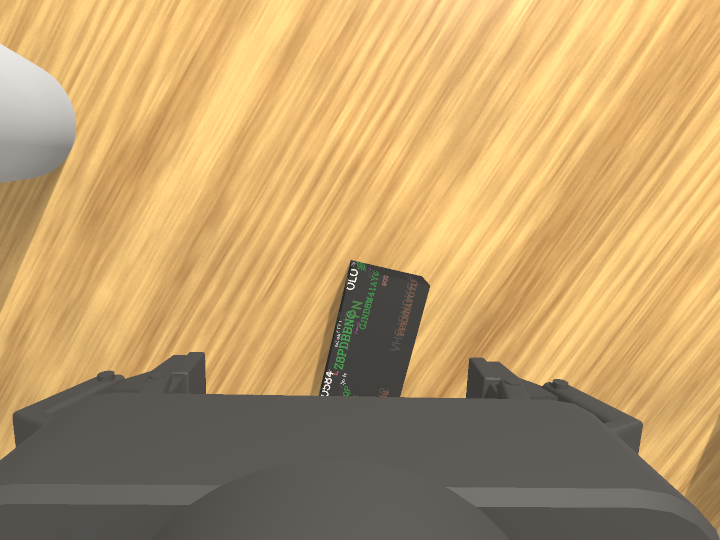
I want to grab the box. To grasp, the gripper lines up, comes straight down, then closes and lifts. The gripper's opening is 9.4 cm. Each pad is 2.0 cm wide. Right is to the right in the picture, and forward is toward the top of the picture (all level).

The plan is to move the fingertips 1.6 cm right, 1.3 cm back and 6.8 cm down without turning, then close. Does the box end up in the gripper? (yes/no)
yes
